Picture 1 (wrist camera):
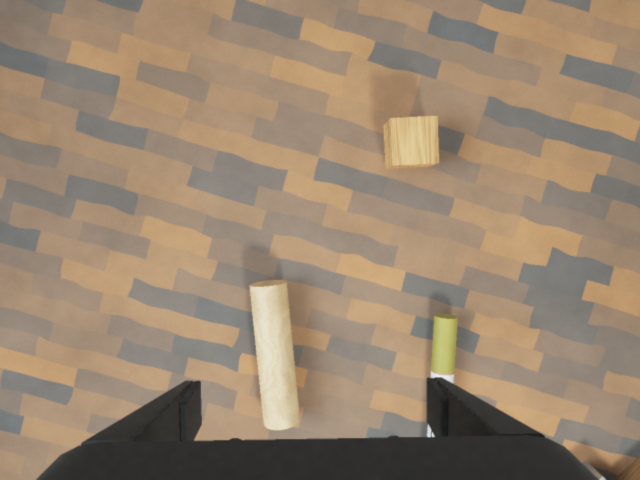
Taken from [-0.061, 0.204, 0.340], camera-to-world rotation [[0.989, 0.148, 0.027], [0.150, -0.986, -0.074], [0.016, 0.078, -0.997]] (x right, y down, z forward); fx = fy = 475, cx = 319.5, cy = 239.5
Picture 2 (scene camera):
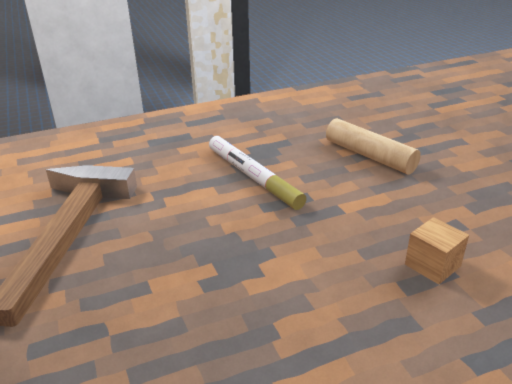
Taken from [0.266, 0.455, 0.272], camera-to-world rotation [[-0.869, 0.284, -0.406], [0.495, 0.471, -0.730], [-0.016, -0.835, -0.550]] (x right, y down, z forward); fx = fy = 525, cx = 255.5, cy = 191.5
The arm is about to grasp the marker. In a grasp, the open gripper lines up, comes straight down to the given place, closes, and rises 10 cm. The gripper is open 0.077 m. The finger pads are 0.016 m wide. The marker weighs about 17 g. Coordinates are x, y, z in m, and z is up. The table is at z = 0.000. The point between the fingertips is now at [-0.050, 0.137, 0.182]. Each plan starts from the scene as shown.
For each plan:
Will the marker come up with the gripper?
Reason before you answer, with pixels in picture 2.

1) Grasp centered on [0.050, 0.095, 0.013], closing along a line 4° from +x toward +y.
Open fingertips: [235, 188] and [302, 164]
Their height above the table: 0.013 m
Way in: clear.
The fingers overlap it by 0.003 m from their tips.
They meet a corner or a slope.
That's too steep for friction to hold.
Answer: No.

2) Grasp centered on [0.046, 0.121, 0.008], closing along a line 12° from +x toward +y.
Open fingertips: [256, 209] and [316, 177]
Their height above the table: 0.008 m
Way in: clear.
The fingers overlap it by 0.008 m from their tips.
Width at the pads: 0.017 m
Once gripped, the pads press on it about 5° from head-on.
Weight: about 17 g
Center of mass: [253, 169], 0.053 m horizontally from the middle of where it's gripped
The pads can hold that.
Answer: Yes.

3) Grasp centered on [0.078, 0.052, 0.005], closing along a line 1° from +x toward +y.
Open fingertips: [187, 183] and [256, 161]
Their height above the table: 0.005 m
Way in: clear.
The fingers overlap it by 0.011 m from their tips.
Width at the pads: 0.020 m
Once gripped, the pads press on it head-on.
Weight: about 17 g
Center of mass: [253, 169], 0.018 m horizontally from the middle of where it's gripped
The pads can hold that.
Answer: Yes.
